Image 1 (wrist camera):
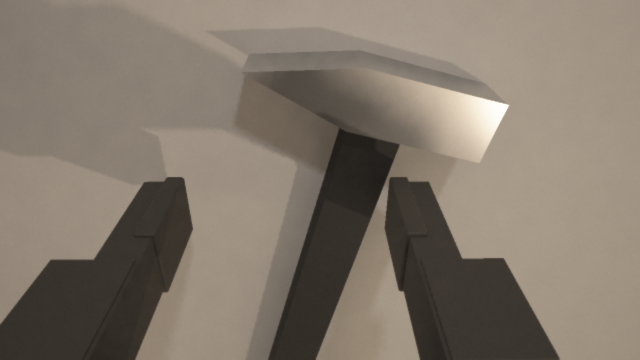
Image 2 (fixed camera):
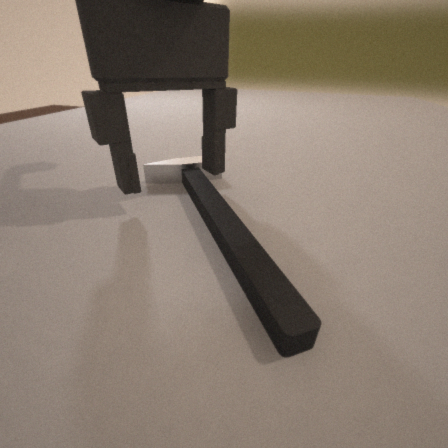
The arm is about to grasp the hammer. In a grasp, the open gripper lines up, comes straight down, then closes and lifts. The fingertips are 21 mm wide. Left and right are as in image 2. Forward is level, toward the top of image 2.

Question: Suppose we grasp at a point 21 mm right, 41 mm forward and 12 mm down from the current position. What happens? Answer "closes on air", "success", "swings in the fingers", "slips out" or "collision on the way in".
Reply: success
